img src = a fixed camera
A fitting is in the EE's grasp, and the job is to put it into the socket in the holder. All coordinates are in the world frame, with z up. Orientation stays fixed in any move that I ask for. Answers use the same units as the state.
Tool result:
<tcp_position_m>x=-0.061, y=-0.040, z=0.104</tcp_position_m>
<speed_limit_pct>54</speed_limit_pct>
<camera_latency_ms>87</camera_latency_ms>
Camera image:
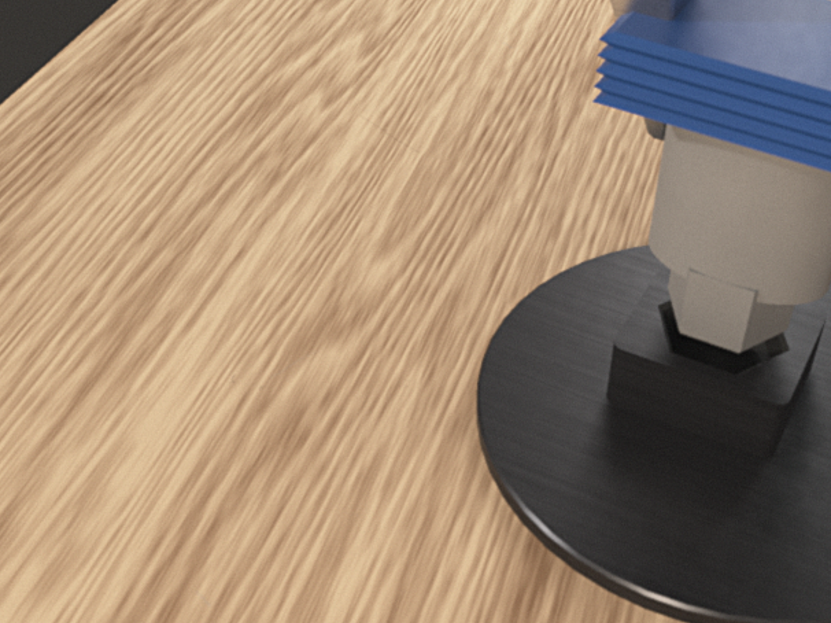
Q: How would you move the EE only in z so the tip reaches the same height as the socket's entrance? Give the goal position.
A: x=-0.061, y=-0.040, z=0.100
